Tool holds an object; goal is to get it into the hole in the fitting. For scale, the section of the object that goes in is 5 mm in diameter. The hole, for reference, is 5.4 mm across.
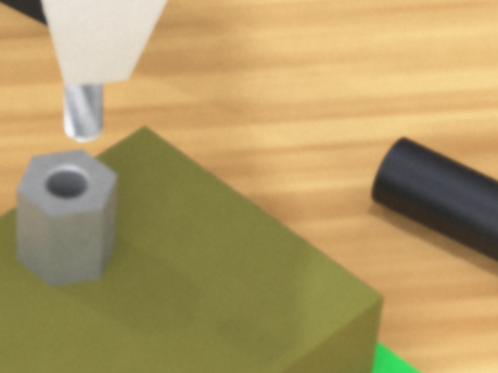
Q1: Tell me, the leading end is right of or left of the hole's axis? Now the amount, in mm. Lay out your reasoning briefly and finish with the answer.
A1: Leading end at [83, 129], hole at [66, 182]
Gap along the axis ≈ 8.8 mm
Pushed straight in, it lands at [82, 179]
Its miss has a component of 15.9 px right
Scale that way ≈ 7.79 px/mm
Offset = 15.9 / 7.79 = 2.0 mm
Answer: 2.0 mm right
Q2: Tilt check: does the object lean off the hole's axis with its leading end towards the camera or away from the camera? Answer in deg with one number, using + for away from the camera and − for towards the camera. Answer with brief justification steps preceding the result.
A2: Leading end at [83, 129]
10 mm back along its center line: [83, 70]
If it were straight, that would be at [85, 68]
The difference has a component of 1.5 px towards the camera
At about 5.33 px/mm, that's 1.5 / 5.33 = 0.3 mm
Its upper end leans asin(0.3 / 10) = 2° that way, so its leading end points away from the camera
Answer: 2
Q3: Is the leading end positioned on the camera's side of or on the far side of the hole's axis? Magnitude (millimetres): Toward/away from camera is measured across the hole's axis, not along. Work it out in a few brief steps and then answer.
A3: Leading end at [83, 129], hole at [66, 182]
Gap along the axis ≈ 8.8 mm
Pushed straight in, it lands at [82, 179]
Its miss has a component of 2.9 px away from the camera
Scale that way ≈ 5.37 px/mm
Offset = 2.9 / 5.37 = 0.5 mm
Answer: 0.5 mm to the far side
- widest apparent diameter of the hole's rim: 42 px
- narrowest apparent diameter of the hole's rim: 29 px
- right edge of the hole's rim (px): [88, 182]
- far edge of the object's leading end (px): [84, 115]
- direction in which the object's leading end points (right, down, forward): [0.01, 0.70, 0.71]
